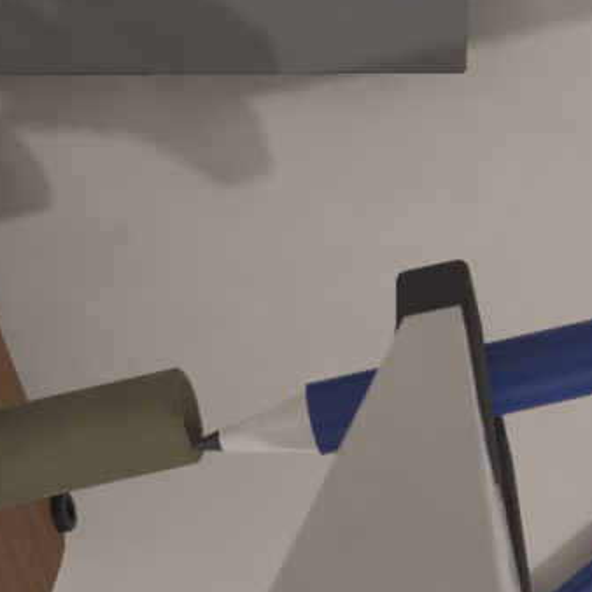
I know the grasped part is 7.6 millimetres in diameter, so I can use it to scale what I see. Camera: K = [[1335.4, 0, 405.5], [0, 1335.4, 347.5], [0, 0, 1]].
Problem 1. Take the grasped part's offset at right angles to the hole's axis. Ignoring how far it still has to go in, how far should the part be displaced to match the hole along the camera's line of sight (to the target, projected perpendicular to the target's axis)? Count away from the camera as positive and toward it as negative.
+8.2 mm

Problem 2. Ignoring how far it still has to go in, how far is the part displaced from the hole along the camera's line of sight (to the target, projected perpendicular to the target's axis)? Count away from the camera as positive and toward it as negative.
-8.2 mm

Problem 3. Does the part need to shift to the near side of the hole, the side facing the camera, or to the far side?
far

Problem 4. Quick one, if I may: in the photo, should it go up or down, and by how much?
Up, 3.4 mm

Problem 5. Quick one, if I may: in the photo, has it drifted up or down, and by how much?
Down, 3.4 mm
